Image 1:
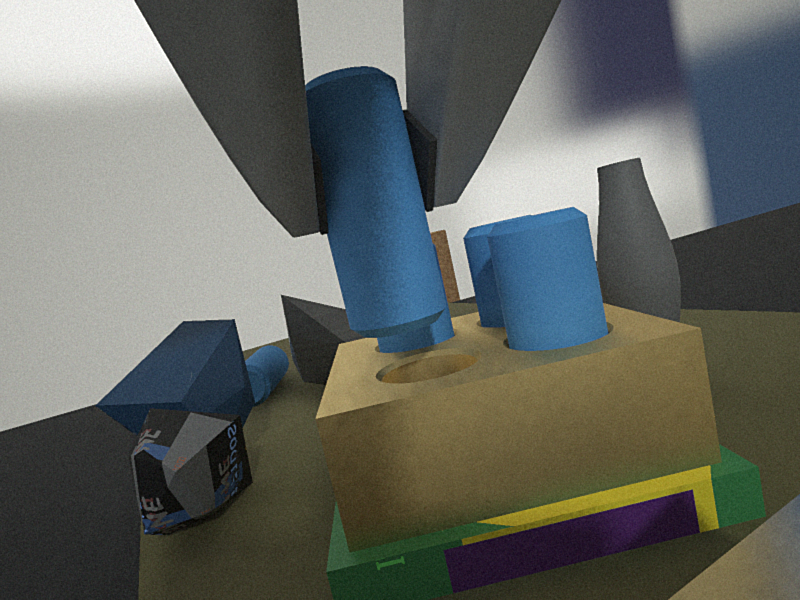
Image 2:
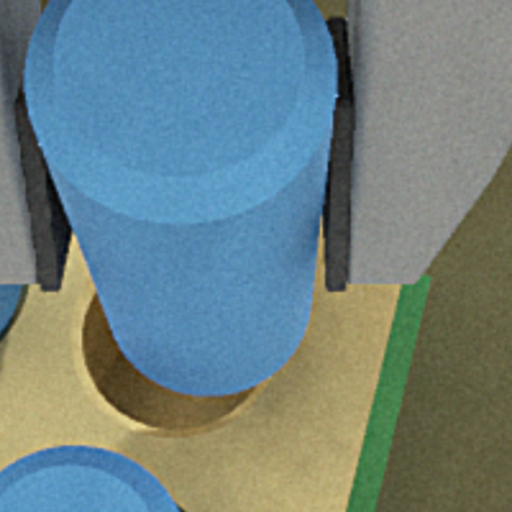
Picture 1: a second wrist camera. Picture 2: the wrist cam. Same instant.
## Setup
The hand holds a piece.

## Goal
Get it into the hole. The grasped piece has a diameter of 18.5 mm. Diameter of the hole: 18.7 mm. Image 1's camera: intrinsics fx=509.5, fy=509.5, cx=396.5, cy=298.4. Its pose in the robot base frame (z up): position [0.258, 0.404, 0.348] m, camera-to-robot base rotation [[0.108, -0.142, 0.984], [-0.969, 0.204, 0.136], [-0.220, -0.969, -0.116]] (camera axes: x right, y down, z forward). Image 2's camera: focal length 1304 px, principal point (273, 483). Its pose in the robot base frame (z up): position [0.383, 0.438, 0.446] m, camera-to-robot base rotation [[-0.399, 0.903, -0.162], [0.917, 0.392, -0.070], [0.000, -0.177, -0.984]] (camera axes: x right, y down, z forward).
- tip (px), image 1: (400, 326)
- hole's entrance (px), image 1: (428, 364)
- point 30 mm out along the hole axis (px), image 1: (393, 209)
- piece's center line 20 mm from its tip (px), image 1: (375, 221)
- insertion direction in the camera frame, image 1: [0.22, 0.97, 0.12]
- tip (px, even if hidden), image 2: (209, 303)
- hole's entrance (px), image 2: (175, 334)
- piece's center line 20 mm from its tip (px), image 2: (199, 221)
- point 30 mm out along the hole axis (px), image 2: (145, 219)
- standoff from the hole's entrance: 8.6 mm
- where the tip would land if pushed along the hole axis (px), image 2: (214, 330)
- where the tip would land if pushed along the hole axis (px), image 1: (410, 370)
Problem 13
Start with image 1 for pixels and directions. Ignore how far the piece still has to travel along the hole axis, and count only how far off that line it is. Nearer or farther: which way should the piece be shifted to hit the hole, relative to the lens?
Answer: Farther
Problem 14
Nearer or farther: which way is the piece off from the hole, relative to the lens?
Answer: Nearer
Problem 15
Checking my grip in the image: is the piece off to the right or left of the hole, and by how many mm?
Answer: Left, 3.5 mm
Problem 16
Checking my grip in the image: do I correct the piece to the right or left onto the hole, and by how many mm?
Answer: Right, 3.5 mm
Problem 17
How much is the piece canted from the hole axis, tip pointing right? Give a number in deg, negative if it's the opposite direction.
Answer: +0.5
